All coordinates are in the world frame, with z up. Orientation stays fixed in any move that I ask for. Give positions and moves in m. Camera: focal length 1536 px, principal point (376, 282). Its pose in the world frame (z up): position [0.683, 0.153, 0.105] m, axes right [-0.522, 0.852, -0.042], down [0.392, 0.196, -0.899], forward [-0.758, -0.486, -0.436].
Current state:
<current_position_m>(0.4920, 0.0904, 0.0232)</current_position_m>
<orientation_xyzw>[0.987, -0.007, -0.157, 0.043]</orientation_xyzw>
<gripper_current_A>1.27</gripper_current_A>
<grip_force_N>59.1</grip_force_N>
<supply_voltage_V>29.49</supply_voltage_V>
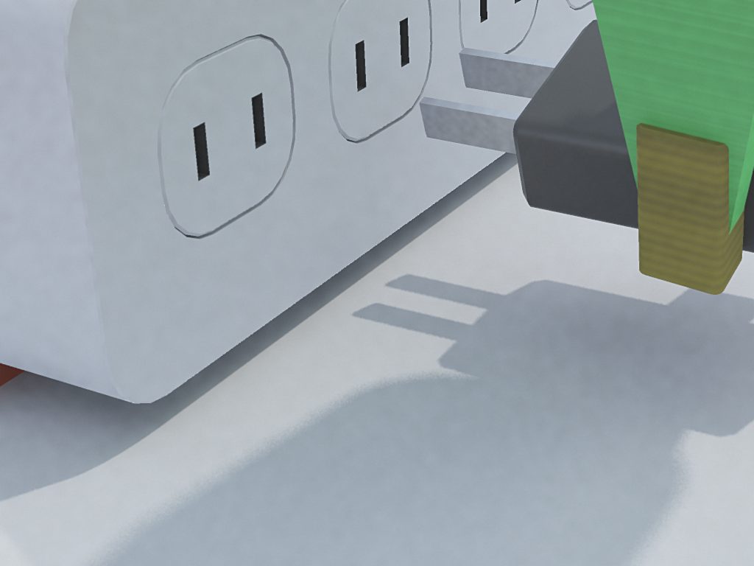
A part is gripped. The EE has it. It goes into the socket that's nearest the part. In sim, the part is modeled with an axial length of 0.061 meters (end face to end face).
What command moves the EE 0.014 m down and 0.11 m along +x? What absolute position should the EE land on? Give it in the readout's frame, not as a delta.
(0.6020, 0.0904, 0.0092)
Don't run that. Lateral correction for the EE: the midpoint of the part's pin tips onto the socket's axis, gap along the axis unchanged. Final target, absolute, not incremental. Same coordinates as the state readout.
(0.4917, 0.0904, 0.0276)
